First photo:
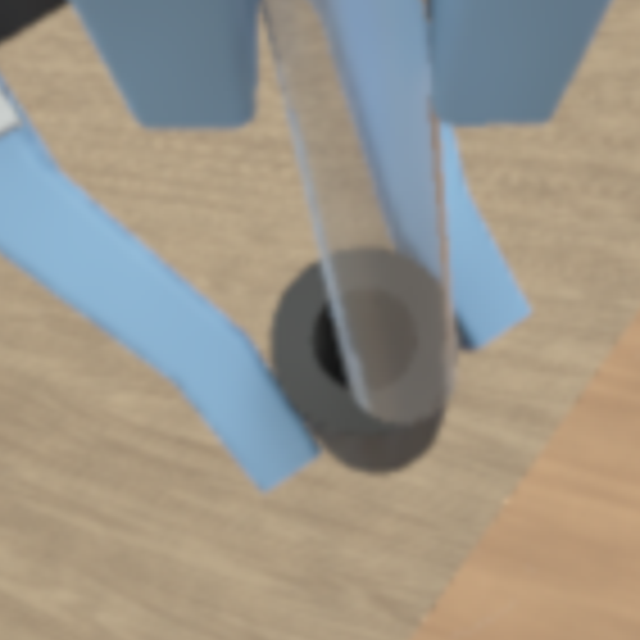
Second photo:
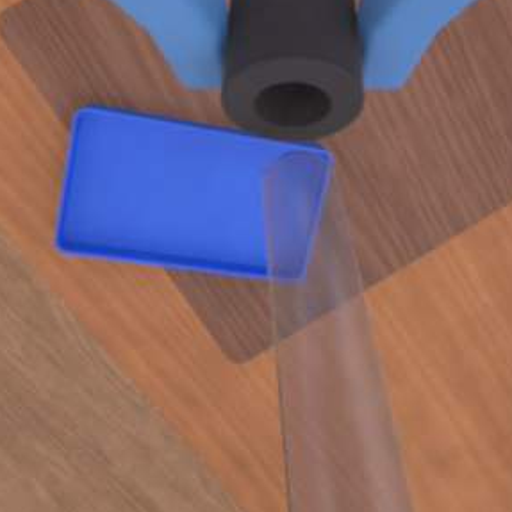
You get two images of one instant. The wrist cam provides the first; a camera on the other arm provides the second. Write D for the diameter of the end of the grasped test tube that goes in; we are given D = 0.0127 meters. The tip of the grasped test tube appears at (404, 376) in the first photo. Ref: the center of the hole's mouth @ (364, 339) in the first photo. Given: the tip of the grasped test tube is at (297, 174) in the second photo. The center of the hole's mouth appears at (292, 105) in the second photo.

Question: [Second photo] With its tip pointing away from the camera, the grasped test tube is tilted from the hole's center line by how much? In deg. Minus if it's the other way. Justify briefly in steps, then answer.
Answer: If it were straight, the grasped test tube would be seen about 63° from end-on
It's seen about 48° from end-on
Its rear end leans 63 - 48 = 15° nearer to the camera, so its tip points further from the camera
Final answer: 15

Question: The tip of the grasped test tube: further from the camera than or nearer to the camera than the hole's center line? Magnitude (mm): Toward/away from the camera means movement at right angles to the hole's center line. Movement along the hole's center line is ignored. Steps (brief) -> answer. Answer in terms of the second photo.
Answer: Tip at (297, 174), hole at (292, 105)
Gap along the axis ≈ 9.0 mm
Pushed straight in, it lands at (297, 130)
Its miss has a component of 24.2 px further from the camera
Scale that way ≈ 3.14 px/mm
Offset = 24.2 / 3.14 = 7.7 mm
Final answer: Further, 7.7 mm

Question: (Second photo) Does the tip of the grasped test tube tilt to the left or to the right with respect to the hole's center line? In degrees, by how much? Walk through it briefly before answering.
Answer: Tip at (297, 174)
30 mm back along its center line: (325, 349)
If it were straight, that would be at (298, 370)
The difference has a component of 24.8 px to the right
At about 7.56 px/mm, that's 24.8 / 7.56 = 3.3 mm
Its rear end leans asin(3.3 / 30) = 6° that way, so its tip points to the left
Final answer: Left, 6 degrees
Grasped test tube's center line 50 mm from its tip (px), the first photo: (367, 138)
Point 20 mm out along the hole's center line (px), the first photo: (358, 310)
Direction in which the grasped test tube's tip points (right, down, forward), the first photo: [0.09, 0.55, 0.83]
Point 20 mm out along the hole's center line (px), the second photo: (292, 218)
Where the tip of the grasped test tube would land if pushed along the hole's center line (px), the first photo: (404, 386)

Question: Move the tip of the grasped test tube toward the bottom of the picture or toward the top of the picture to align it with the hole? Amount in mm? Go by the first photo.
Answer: Up, 5.9 mm

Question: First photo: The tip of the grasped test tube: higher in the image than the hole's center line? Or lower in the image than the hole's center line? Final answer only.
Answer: Lower
